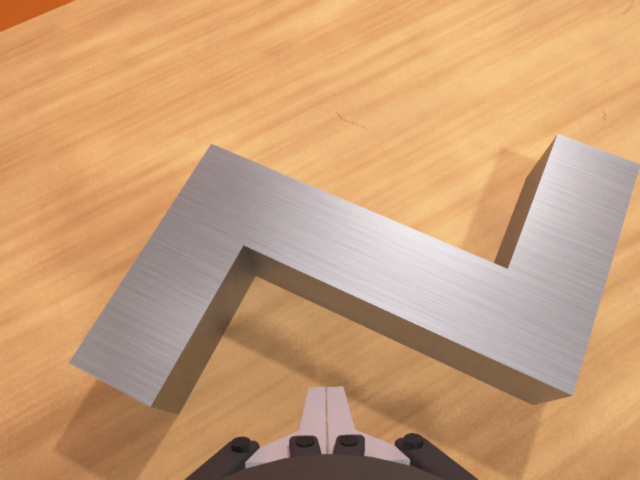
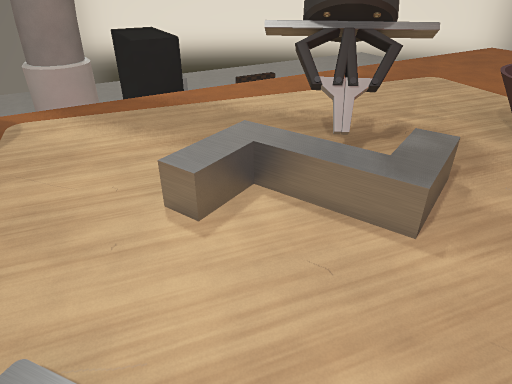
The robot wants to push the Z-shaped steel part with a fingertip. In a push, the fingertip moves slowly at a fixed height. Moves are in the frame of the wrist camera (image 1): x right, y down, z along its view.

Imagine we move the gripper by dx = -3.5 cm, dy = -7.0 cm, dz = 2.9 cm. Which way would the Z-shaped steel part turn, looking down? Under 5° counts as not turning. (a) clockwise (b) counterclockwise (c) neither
a
